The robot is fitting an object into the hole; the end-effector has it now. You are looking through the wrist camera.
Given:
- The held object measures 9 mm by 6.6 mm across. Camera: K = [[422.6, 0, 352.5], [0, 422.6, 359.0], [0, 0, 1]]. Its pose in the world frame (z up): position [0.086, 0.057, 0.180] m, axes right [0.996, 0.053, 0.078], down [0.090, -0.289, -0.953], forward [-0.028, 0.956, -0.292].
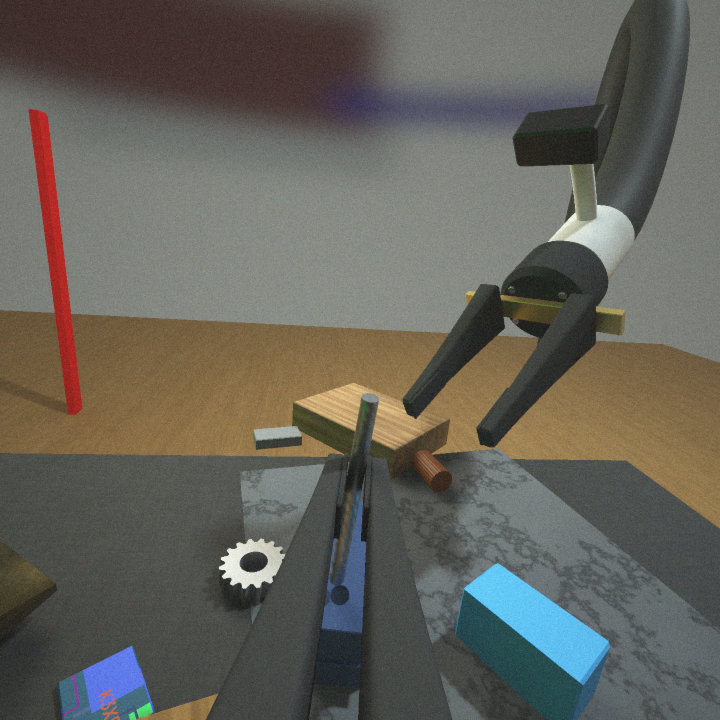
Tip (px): [336, 577]
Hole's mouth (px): [339, 594]
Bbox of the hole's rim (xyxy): [330, 585, 349, 604]
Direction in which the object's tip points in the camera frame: [-0.16, 0.95, 0.28]
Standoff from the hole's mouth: 8.0 mm
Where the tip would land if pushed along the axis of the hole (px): [335, 592]

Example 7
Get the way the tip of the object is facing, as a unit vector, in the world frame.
[-0.08, -0.01, -1.00]

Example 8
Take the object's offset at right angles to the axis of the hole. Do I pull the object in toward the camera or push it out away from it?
Pull it in toward the camera, 1.1 mm.

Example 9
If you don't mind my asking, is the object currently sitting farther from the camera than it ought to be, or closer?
farther

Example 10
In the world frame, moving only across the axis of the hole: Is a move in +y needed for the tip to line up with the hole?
No

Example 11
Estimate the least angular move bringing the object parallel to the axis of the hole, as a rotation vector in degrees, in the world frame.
[1, -5, 0]
